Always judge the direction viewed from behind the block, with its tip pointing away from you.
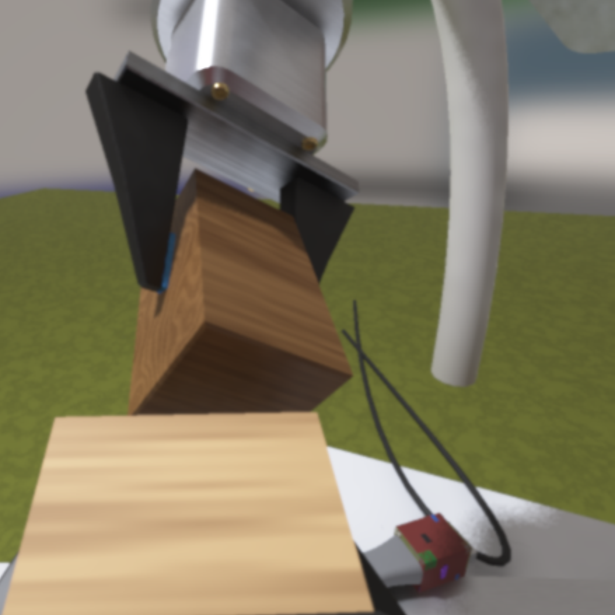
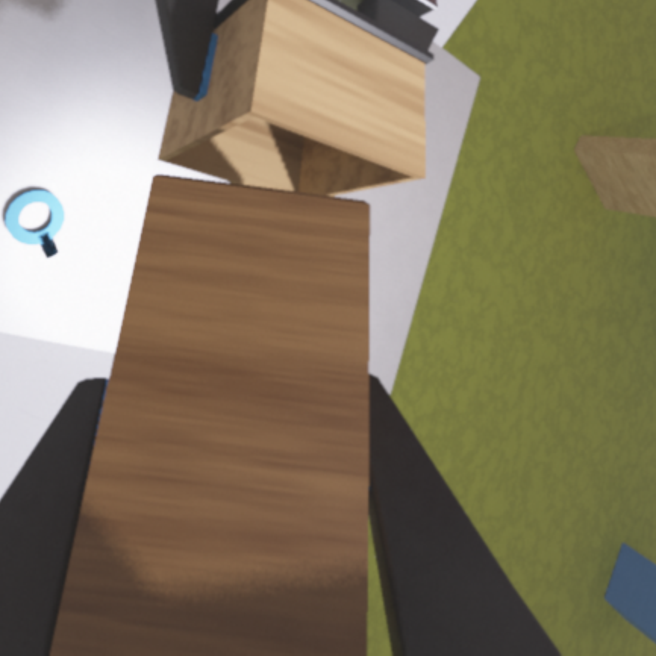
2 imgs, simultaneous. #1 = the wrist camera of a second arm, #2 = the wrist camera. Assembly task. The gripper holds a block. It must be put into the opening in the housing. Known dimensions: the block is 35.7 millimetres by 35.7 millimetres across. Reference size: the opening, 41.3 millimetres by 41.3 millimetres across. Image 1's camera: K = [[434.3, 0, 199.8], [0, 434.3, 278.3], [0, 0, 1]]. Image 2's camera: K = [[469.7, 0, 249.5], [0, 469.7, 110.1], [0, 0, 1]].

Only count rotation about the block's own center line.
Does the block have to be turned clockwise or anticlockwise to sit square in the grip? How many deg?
2° anticlockwise
